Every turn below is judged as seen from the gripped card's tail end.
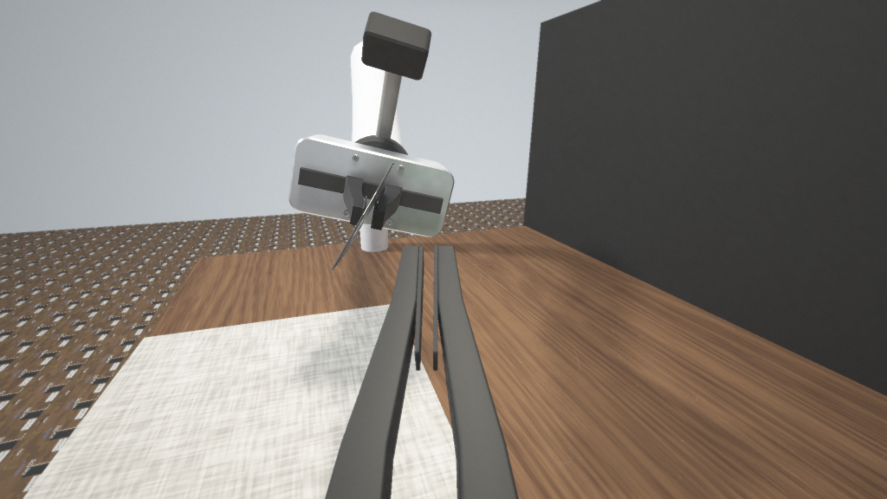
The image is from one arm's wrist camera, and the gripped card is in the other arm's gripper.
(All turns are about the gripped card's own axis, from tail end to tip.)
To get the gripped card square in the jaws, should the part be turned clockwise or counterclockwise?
clockwise
